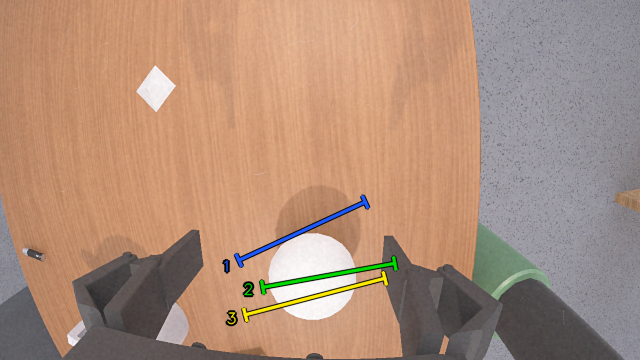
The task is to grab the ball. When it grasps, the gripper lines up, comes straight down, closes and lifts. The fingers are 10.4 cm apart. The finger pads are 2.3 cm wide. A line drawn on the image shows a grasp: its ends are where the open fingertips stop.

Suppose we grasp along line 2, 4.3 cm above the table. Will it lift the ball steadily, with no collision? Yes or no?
Yes

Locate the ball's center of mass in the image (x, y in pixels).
(312, 276)
